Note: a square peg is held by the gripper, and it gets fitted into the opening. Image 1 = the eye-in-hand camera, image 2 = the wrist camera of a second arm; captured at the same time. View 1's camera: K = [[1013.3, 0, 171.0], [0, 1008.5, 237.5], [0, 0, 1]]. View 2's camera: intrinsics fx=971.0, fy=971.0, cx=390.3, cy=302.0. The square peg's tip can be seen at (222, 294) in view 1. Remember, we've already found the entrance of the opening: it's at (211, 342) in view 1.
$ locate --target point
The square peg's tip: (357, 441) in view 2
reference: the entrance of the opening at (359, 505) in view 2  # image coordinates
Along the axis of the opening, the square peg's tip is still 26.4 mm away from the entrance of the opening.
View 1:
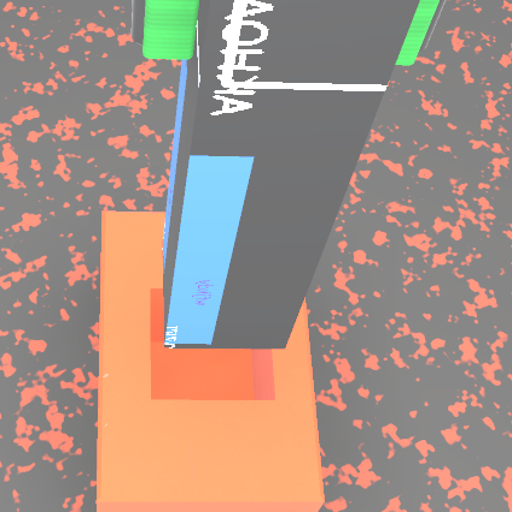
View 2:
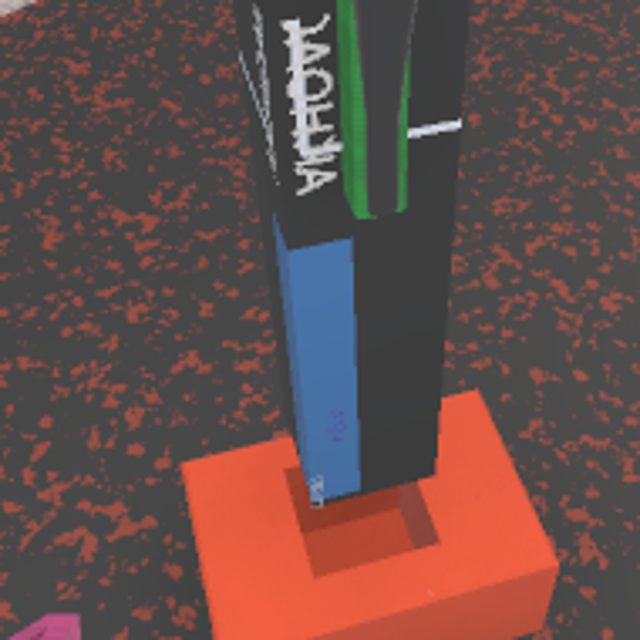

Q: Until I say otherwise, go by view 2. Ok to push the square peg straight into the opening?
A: Yes. It's lined up and straight, so push it straight in.

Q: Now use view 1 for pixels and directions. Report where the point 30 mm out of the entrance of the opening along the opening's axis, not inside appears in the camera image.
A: (223, 287)

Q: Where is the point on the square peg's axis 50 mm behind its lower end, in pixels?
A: (250, 170)

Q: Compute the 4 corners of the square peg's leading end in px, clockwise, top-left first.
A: (162, 242), (276, 244), (285, 349), (164, 348)

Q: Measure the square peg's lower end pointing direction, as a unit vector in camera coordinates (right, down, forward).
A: [-0.06, 0.50, 0.86]

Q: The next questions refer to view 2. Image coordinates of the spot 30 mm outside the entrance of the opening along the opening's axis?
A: (357, 431)

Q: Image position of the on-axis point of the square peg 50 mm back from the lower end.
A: (352, 280)

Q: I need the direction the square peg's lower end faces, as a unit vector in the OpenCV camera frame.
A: [-0.01, 0.68, 0.73]

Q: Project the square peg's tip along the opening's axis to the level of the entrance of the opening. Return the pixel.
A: (359, 505)

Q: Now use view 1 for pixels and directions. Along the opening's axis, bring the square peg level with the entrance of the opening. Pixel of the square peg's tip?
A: (211, 342)
